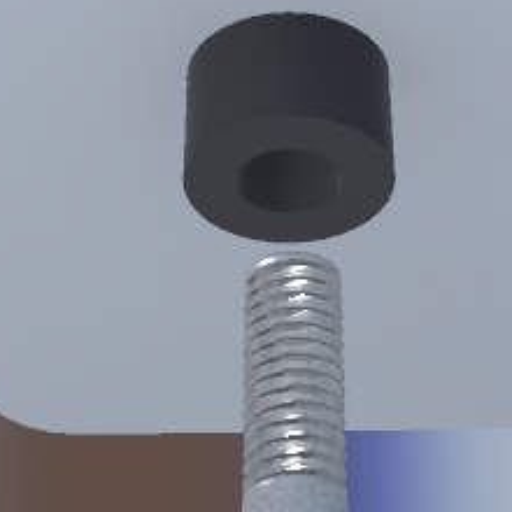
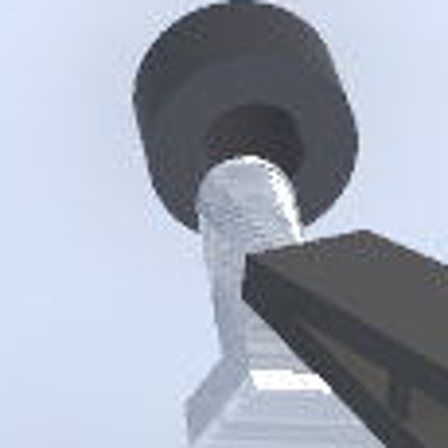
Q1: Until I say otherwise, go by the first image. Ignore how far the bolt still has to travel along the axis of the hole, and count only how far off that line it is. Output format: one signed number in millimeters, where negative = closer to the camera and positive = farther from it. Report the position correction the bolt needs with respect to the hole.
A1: -1.8

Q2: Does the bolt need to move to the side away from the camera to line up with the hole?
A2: No

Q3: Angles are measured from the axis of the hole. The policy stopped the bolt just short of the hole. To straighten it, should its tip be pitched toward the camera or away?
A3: Its tip should be pitched away from the camera.
